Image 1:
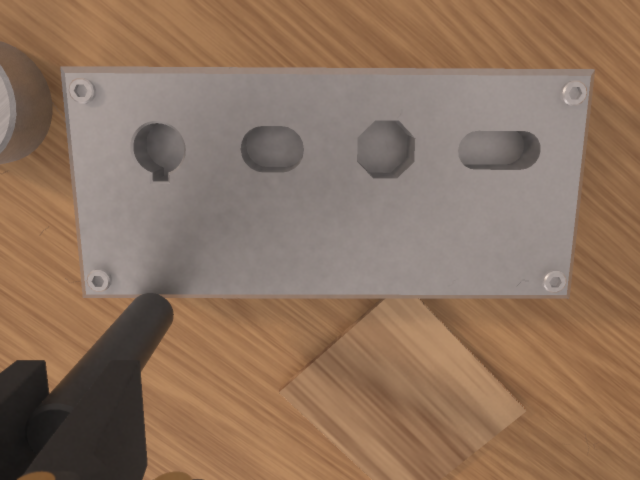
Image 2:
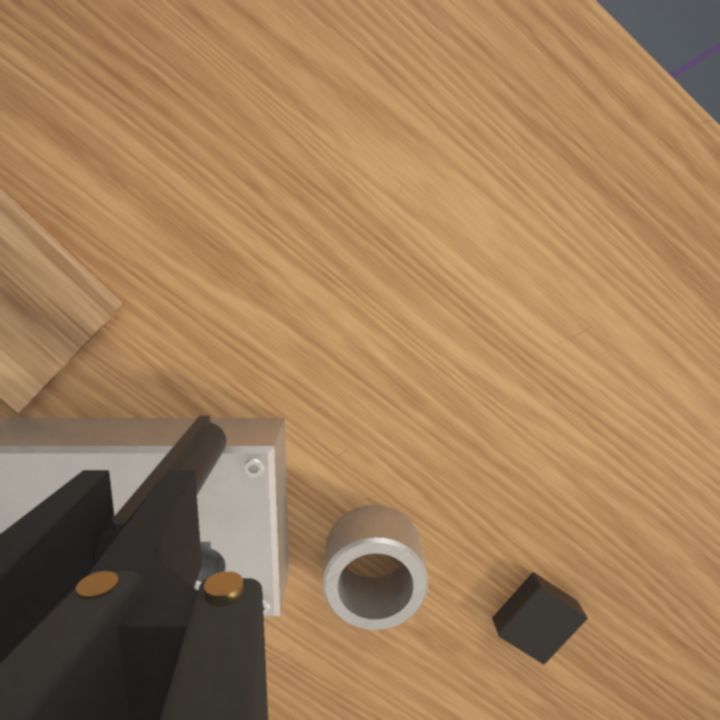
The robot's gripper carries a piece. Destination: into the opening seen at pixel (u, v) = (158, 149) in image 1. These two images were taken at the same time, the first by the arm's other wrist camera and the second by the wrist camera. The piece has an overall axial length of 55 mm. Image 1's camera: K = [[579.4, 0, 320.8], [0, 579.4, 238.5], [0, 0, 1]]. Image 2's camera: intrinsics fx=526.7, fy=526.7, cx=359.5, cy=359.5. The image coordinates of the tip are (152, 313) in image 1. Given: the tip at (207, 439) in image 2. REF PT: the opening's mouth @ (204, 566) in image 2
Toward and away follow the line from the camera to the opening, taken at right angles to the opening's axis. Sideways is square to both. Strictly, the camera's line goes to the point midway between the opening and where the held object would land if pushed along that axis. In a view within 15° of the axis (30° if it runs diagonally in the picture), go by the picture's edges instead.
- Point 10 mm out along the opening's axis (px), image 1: (146, 152)
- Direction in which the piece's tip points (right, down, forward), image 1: [-0.01, -0.24, 0.97]
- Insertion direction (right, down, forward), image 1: [-0.01, -0.24, 0.97]
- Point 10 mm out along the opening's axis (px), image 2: (194, 588)
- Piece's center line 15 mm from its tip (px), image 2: (190, 462)
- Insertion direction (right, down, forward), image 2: [-0.01, -0.24, 0.97]
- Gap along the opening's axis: 1.1 mm
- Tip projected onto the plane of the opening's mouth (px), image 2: (208, 438)
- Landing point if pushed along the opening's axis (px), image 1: (153, 311)

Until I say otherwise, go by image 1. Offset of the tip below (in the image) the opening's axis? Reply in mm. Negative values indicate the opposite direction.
41.0

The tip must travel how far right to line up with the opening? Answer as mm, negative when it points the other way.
3.9

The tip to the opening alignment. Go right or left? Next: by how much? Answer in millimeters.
Right, 3.9 mm

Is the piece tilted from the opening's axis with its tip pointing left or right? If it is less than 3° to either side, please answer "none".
none

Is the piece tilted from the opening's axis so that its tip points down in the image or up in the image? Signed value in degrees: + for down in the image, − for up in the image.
0
